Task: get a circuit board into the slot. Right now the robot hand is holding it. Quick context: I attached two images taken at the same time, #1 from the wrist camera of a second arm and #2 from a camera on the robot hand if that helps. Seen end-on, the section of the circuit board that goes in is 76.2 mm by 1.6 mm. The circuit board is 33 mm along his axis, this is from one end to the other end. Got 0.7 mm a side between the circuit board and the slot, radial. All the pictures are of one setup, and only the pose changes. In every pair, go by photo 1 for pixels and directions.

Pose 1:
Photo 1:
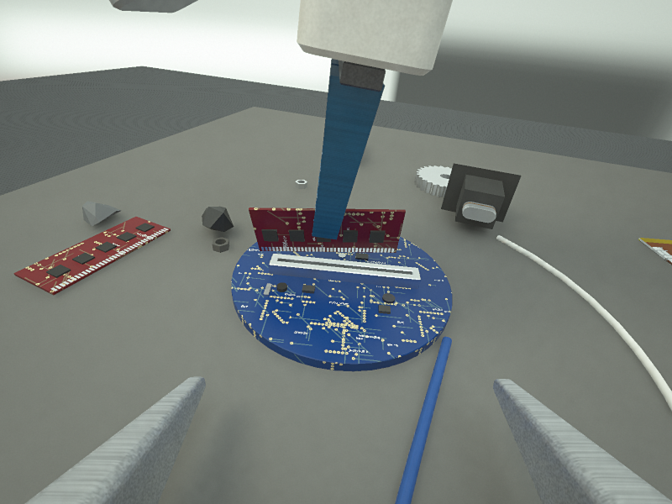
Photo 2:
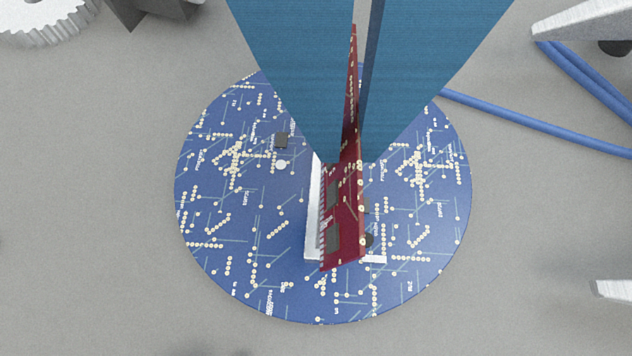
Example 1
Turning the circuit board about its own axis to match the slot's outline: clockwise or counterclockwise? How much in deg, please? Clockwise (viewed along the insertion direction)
clockwise, 4 degrees

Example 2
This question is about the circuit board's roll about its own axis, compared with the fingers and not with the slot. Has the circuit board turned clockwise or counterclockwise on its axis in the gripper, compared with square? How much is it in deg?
clockwise, 1 degree

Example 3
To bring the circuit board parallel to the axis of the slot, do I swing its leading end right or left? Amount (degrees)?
left, 3 degrees
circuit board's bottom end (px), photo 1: [327, 250]

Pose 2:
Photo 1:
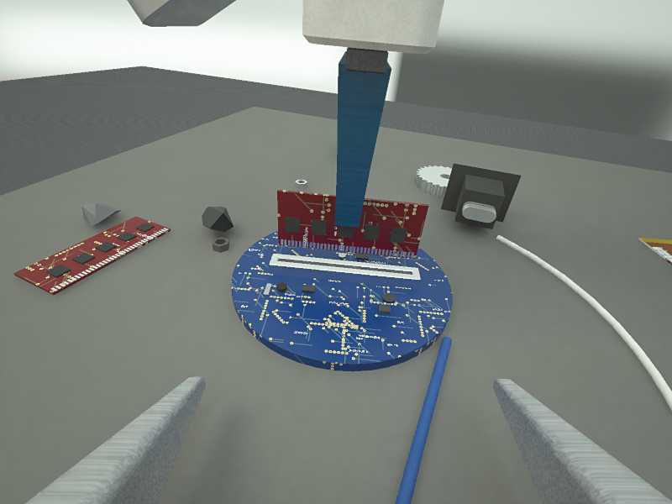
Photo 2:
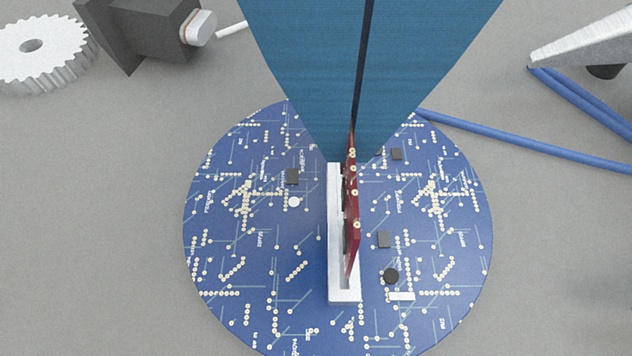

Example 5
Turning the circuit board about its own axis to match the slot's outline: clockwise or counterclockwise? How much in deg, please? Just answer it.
0 degrees

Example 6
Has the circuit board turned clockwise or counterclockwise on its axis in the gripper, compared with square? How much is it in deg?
0 degrees

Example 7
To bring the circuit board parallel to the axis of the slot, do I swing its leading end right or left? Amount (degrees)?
0 degrees
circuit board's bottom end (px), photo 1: [346, 251]

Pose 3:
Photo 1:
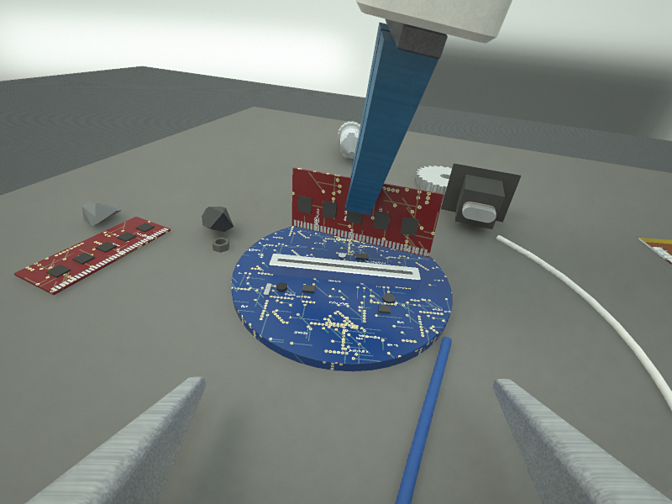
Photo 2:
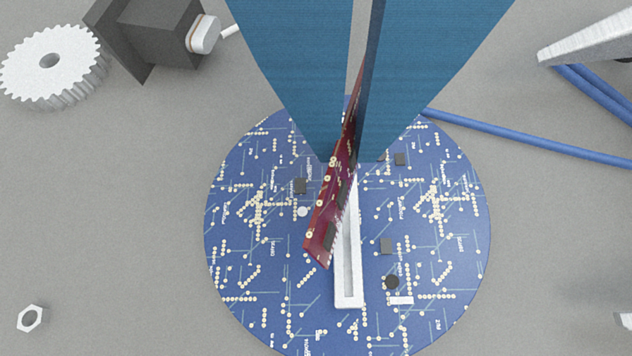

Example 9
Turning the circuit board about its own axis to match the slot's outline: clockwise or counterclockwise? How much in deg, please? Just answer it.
counterclockwise, 18 degrees

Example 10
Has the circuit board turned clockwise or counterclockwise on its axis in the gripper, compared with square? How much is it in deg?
clockwise, 17 degrees

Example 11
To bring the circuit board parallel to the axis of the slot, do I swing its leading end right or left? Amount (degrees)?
left, 1 degree
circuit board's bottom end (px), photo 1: [356, 240]

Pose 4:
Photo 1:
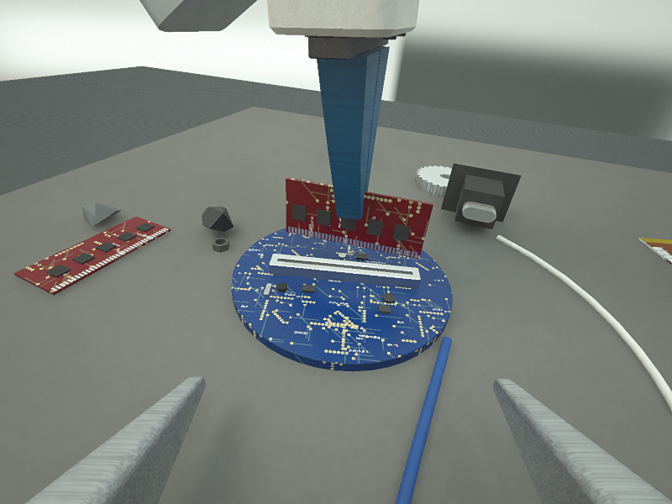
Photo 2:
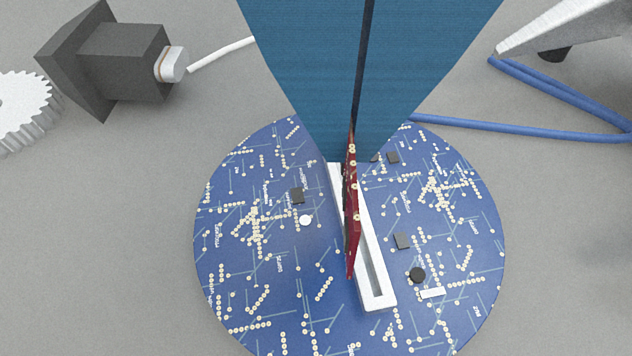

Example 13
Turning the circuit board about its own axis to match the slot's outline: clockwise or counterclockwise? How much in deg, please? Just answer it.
counterclockwise, 11 degrees

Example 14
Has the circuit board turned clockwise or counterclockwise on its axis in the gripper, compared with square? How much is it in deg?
0 degrees

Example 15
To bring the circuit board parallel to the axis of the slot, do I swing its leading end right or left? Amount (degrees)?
0 degrees
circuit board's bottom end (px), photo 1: [350, 244]

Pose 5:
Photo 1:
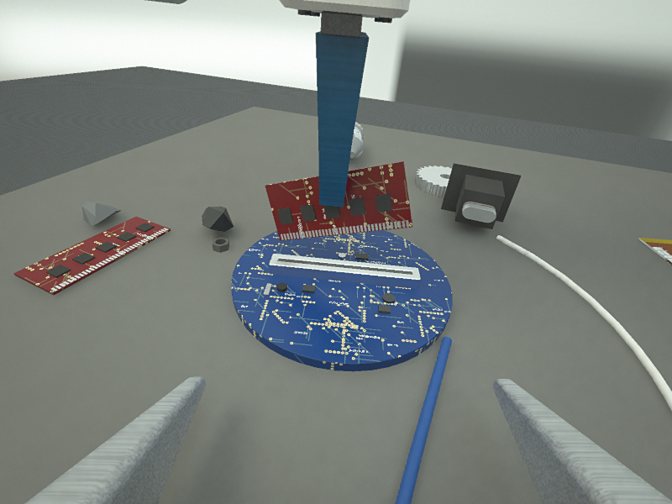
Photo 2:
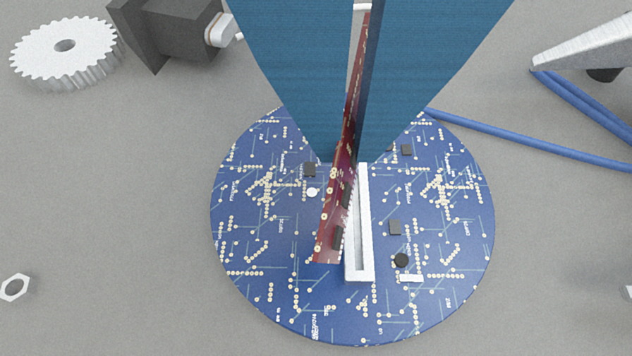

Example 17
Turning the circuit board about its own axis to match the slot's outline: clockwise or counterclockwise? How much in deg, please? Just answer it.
counterclockwise, 14 degrees

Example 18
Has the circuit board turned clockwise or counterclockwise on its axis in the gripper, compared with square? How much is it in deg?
clockwise, 12 degrees

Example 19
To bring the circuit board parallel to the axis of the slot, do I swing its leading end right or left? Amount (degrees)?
left, 17 degrees
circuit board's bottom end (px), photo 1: [341, 234]

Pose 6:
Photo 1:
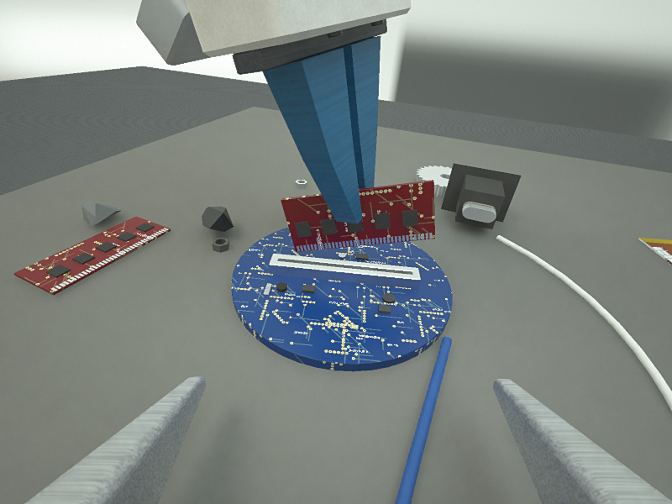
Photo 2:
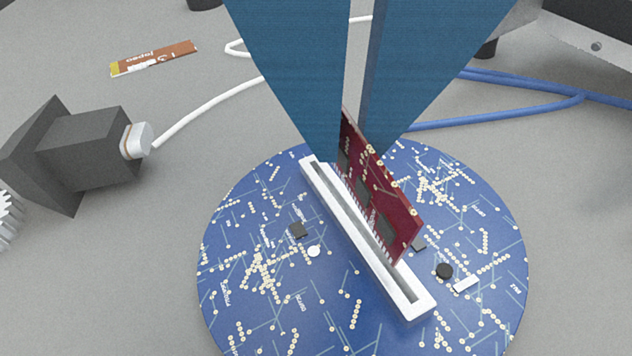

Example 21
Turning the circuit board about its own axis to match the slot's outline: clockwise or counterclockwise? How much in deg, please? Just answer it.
counterclockwise, 2 degrees

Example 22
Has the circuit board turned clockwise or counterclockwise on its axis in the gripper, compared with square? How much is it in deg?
counterclockwise, 25 degrees

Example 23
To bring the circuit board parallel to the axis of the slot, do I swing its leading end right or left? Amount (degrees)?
left, 14 degrees
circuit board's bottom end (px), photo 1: [362, 244]
